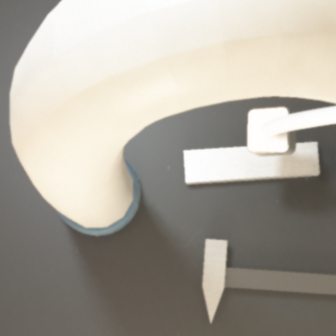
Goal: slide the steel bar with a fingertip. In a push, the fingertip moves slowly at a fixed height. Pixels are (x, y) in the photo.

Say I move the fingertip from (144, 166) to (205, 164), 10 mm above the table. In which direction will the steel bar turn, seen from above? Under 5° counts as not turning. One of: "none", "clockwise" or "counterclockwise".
none
